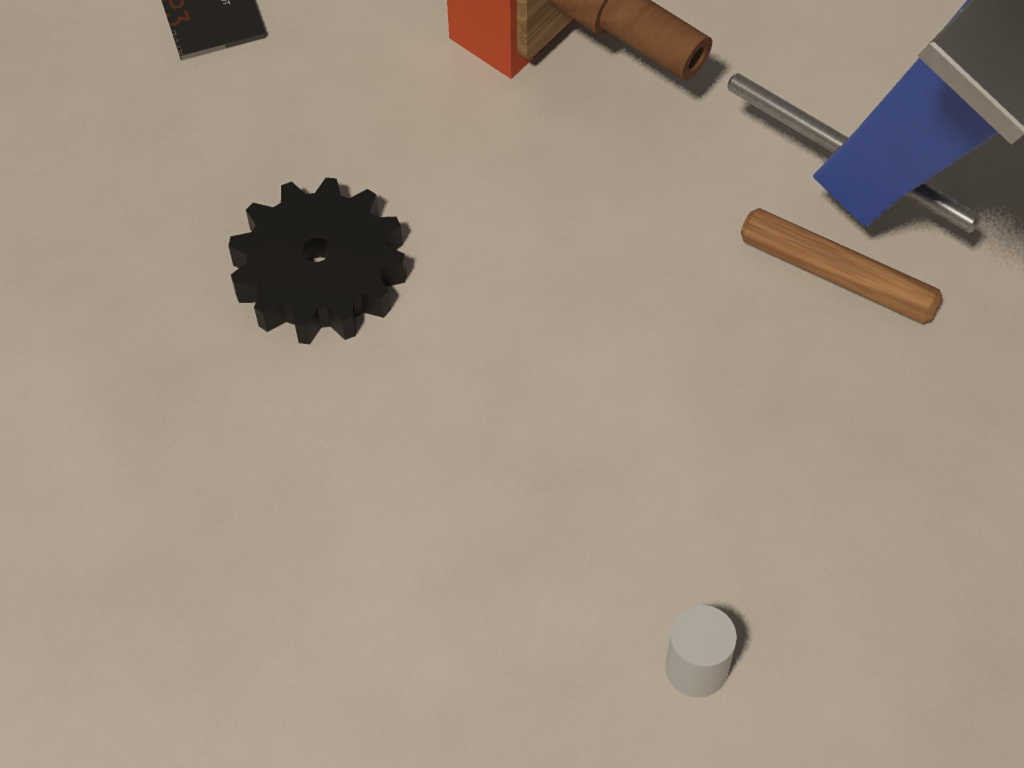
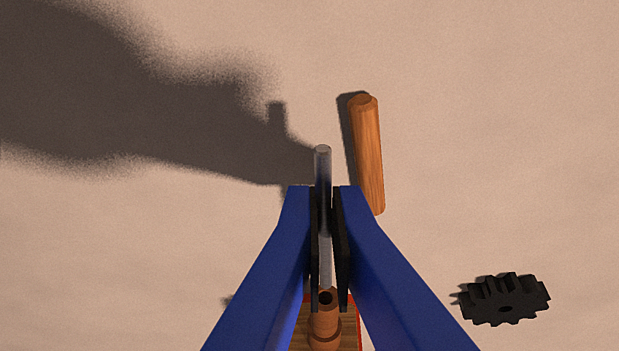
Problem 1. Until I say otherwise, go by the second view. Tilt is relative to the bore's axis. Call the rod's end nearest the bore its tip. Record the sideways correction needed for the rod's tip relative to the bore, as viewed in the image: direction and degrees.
Left, 2°
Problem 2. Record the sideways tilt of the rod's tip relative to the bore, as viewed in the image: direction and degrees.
Right, 2°
